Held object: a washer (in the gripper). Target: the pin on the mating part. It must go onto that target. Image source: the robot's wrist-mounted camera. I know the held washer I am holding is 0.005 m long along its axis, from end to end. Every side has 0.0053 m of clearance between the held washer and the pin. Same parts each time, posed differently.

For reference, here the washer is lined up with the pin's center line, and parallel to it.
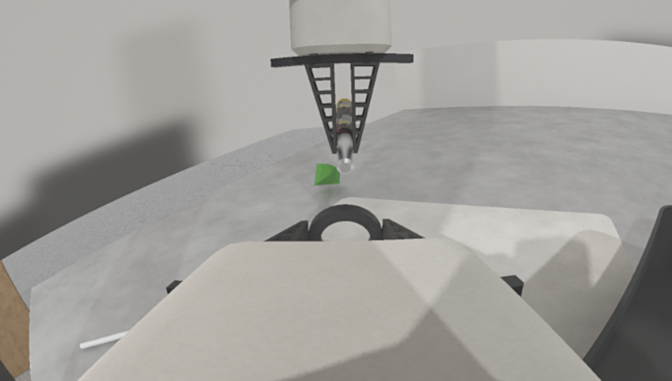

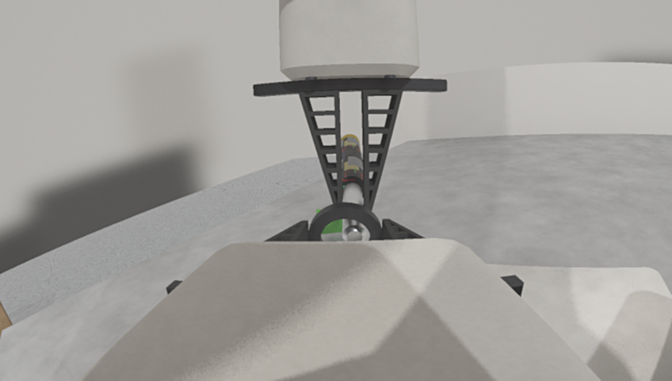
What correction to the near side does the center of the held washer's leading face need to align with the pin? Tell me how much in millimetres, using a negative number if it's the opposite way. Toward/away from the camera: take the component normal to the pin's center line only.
-3.8
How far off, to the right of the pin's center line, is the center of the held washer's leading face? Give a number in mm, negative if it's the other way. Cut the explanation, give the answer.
-4.1
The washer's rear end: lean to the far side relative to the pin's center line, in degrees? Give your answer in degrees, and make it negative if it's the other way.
0

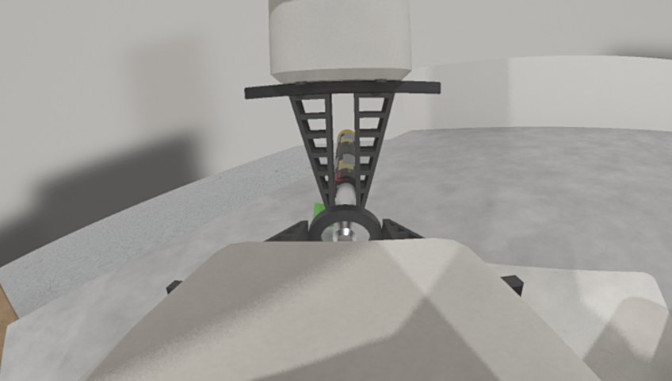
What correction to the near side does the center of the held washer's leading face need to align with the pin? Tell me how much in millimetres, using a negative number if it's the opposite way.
-6.2
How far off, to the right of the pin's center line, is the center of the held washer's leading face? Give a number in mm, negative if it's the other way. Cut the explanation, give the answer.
0.3
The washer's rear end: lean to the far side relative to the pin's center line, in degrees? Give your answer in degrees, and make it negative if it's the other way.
3

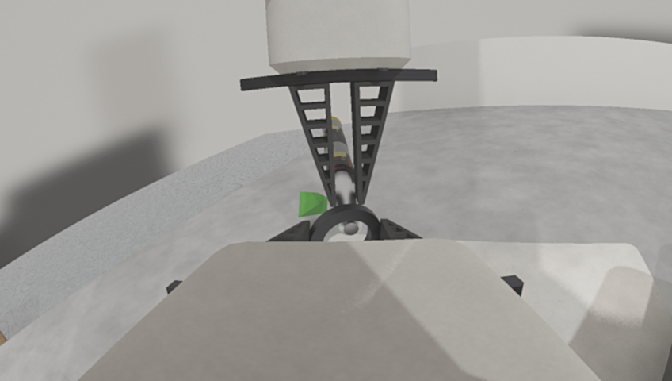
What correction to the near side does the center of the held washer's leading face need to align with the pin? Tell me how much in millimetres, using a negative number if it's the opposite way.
-3.2
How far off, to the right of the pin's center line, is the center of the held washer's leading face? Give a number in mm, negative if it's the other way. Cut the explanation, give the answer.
-3.5

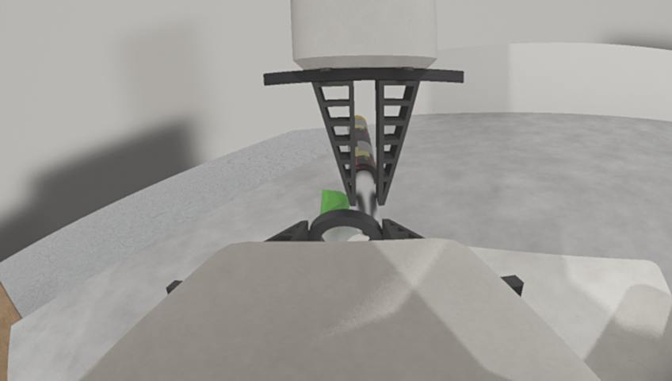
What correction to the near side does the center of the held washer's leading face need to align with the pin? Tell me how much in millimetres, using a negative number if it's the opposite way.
-2.2
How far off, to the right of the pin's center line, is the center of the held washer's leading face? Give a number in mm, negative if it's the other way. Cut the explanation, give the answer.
-10.7
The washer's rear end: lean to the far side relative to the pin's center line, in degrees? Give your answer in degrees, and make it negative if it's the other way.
10

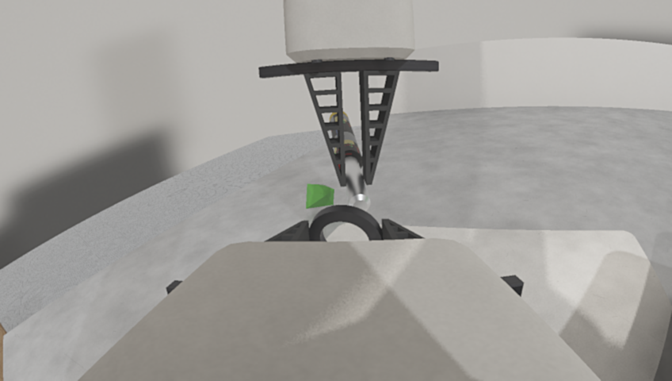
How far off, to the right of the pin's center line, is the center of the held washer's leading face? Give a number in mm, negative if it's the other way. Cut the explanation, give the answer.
-8.8
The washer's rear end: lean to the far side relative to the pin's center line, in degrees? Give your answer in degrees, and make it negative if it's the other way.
0

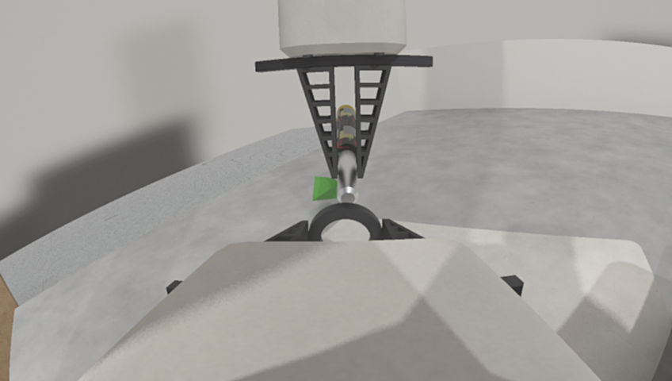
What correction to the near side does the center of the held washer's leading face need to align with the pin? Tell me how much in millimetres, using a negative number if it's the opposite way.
2.4
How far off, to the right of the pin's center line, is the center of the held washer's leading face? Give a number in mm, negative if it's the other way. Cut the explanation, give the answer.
-1.3
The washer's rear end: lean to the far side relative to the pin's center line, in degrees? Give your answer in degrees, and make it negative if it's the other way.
-5

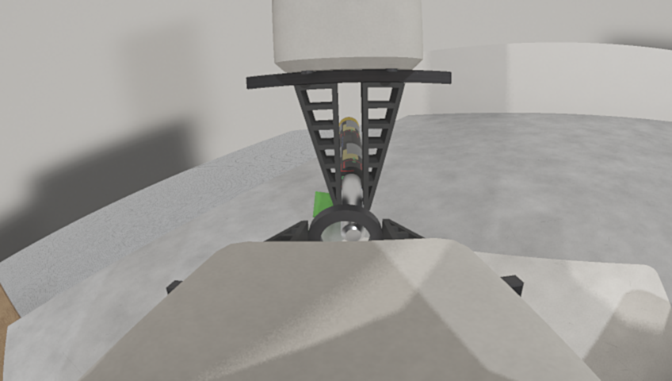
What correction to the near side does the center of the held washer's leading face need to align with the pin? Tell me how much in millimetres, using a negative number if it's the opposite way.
-2.0
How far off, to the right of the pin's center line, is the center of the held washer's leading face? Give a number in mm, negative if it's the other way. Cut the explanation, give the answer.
-3.6
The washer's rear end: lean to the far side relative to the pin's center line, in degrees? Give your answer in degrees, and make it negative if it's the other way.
0
